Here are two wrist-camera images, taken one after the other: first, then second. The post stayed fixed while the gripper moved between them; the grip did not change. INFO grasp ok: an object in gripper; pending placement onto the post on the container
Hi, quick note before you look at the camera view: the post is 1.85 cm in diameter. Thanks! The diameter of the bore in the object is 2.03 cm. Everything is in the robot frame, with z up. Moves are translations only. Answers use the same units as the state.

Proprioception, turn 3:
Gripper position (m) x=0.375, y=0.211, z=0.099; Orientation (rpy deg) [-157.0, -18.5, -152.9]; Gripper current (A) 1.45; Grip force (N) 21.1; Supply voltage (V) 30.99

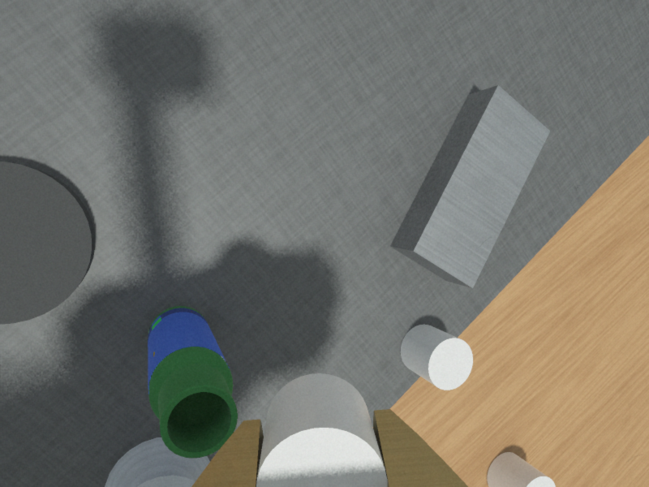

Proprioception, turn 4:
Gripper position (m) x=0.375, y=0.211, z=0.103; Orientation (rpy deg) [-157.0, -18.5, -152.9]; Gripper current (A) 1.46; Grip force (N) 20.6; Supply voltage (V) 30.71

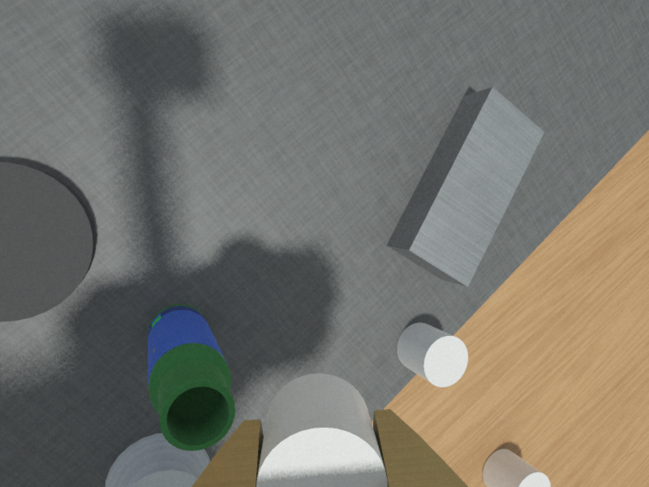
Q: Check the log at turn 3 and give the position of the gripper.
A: x=0.375, y=0.211, z=0.099
